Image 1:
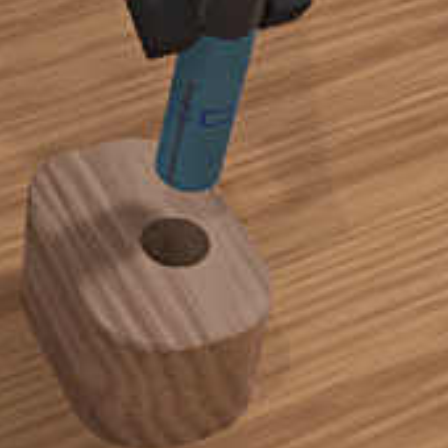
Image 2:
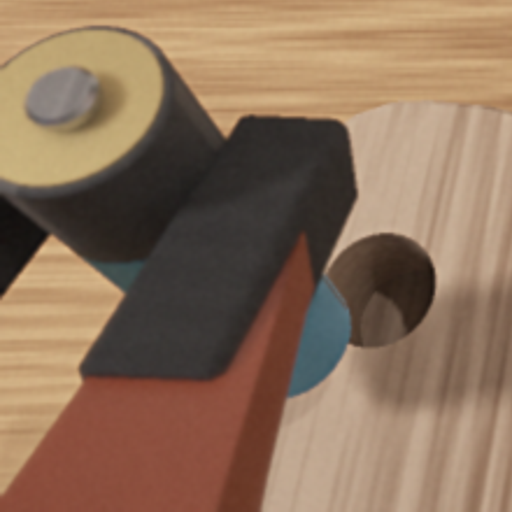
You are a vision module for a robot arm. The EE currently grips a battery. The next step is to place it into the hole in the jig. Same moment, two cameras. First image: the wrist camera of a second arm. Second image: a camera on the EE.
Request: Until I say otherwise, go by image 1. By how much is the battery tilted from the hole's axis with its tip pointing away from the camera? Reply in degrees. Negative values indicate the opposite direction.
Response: 5

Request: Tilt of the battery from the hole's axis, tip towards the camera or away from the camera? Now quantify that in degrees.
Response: away, 5°

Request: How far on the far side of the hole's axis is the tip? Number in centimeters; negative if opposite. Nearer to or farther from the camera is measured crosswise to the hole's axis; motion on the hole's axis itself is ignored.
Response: 0.78

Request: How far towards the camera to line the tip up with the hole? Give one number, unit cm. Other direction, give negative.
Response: 0.78

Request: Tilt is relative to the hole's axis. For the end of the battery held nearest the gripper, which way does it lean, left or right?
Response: right

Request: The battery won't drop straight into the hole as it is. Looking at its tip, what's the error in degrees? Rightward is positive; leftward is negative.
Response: -3°
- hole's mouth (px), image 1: (175,242)
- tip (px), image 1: (187,168)
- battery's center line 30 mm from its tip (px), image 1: (219,31)
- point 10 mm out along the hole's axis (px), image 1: (182,196)
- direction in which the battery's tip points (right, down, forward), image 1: [-0.05, 0.61, 0.79]
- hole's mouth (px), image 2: (378,288)
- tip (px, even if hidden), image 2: (289,338)
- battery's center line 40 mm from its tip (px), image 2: (99,136)
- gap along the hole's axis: 0.87 cm
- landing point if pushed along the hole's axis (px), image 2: (317,355)
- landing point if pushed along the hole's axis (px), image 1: (181,207)

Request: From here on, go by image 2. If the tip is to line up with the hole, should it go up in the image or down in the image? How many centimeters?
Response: up, 0.62 cm

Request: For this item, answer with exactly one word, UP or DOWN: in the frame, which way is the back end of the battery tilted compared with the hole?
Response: UP

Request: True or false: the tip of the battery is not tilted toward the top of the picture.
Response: True
